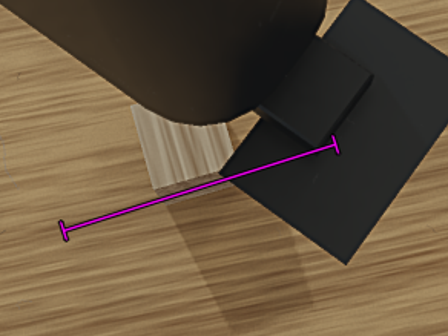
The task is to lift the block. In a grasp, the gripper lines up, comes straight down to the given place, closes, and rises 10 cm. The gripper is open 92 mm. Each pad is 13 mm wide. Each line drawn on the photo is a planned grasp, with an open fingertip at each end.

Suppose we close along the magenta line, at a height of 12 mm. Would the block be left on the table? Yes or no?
No
